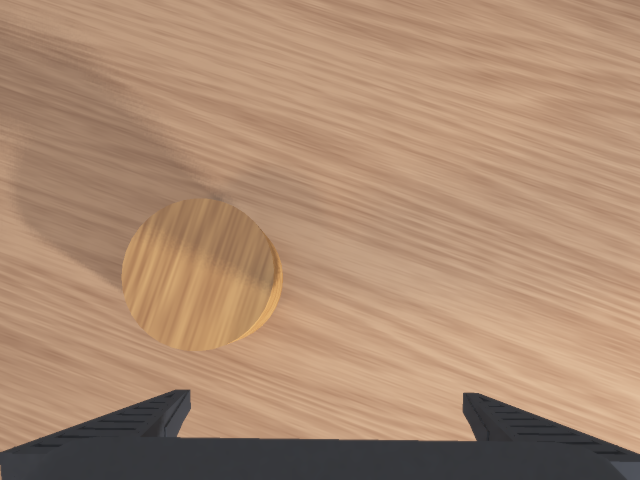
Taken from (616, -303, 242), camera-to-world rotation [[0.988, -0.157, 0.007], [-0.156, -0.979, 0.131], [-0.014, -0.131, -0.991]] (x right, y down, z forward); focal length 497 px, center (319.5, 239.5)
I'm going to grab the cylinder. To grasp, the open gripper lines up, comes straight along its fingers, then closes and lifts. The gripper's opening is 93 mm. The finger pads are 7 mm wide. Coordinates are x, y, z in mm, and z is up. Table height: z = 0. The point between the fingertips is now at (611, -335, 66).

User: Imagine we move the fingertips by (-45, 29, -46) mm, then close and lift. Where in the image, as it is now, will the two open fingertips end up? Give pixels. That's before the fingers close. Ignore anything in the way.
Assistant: (109, 328) and (320, 330)

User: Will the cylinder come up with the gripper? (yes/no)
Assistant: no
